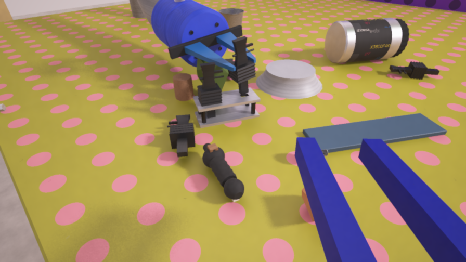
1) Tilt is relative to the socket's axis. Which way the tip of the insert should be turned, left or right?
It should be turned to the left.
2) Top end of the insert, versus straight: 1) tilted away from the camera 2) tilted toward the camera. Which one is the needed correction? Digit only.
1
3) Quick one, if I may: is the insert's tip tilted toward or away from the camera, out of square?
Away
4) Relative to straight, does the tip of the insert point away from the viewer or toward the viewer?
away
